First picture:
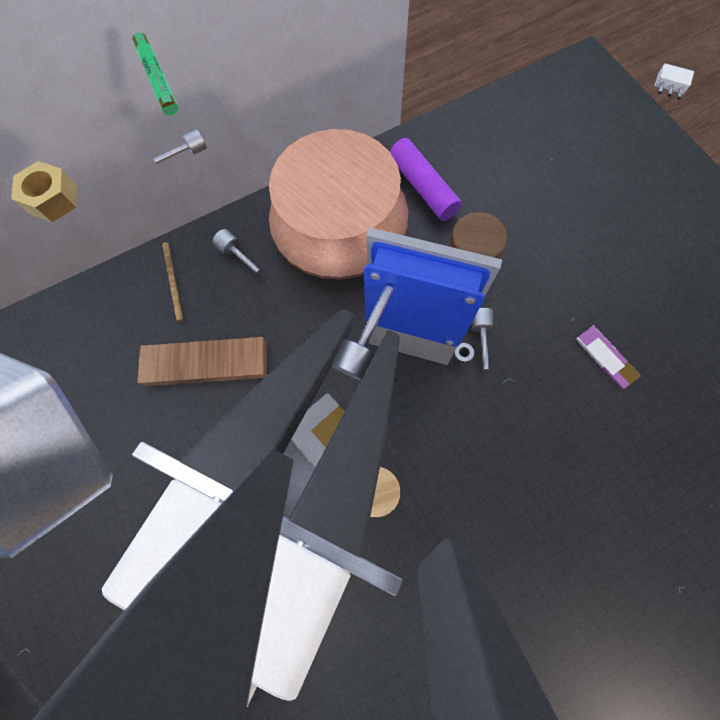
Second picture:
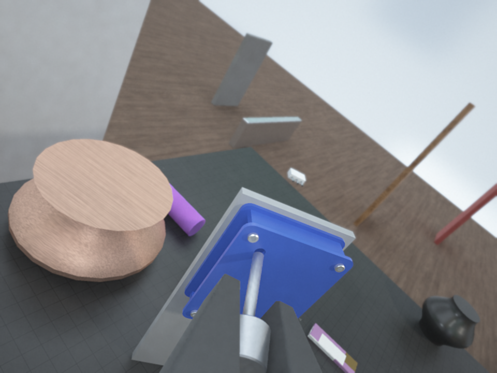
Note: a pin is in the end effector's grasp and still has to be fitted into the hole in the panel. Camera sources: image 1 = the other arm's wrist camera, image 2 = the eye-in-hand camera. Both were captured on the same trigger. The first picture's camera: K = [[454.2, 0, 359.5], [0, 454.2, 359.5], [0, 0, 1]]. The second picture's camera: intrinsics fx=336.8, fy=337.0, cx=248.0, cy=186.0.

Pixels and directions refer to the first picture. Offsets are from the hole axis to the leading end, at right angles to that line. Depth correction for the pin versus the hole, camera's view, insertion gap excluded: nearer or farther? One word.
nearer
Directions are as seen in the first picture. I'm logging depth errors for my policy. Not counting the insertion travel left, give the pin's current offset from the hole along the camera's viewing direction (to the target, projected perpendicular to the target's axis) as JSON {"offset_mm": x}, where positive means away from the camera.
{"offset_mm": 1}
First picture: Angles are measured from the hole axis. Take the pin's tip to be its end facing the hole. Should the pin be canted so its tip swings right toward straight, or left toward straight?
Left
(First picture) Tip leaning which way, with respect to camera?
Toward the camera.
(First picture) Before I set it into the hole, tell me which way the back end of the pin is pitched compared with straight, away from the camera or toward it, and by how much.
Away from the camera by 9°
